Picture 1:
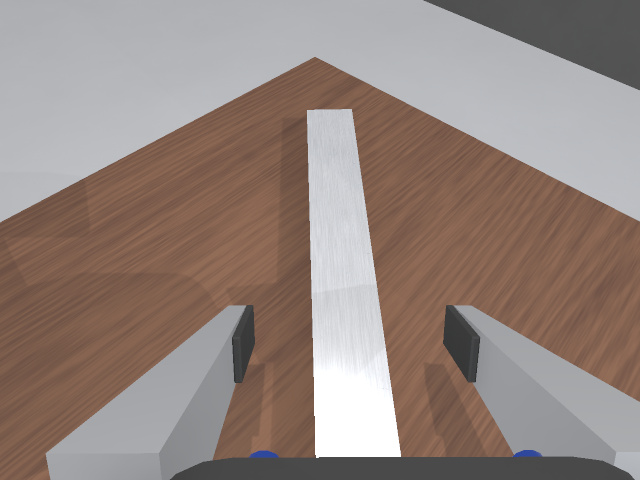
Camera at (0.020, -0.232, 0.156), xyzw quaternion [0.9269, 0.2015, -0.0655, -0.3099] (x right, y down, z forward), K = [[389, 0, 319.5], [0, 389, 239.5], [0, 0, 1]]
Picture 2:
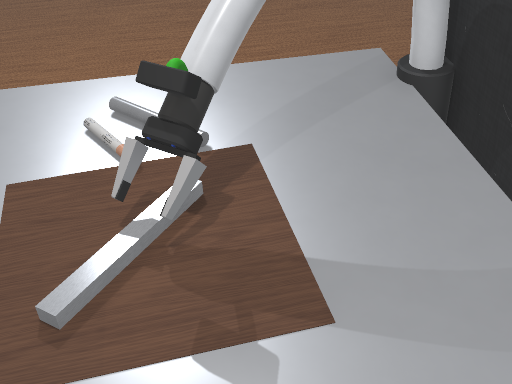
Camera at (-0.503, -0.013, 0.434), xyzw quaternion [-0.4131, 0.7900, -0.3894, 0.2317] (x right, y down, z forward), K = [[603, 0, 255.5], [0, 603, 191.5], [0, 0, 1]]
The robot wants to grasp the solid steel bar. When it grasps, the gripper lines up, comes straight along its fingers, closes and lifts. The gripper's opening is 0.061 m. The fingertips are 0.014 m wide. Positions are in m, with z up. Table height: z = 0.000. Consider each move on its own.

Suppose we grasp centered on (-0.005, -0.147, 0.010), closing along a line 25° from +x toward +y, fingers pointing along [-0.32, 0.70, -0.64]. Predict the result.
It's held firmly, and lifts cleanly.

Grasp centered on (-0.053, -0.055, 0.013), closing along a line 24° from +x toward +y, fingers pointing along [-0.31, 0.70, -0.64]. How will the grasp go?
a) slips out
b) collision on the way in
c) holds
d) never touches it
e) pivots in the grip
e

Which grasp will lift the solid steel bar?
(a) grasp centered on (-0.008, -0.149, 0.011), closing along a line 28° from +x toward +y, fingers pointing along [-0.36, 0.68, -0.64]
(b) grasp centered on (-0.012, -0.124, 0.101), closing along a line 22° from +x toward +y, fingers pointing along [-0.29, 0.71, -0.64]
(a)

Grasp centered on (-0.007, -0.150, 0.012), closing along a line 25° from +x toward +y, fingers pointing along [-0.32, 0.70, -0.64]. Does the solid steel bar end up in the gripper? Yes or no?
Yes

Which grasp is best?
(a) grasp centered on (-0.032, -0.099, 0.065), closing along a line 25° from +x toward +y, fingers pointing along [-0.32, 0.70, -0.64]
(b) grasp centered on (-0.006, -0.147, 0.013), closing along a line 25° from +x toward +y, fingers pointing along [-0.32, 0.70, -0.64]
(b)

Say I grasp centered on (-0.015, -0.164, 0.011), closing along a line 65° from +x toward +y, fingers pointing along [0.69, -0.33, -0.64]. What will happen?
A finger hits the solid steel bar on the way in.

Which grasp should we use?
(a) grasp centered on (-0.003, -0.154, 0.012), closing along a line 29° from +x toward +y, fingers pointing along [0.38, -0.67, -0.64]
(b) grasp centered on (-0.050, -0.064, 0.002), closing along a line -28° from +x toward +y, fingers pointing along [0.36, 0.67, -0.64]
(a)

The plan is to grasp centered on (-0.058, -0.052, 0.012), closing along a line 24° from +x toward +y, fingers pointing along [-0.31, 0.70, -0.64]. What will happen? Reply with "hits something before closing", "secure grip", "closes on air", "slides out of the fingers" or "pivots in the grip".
pivots in the grip
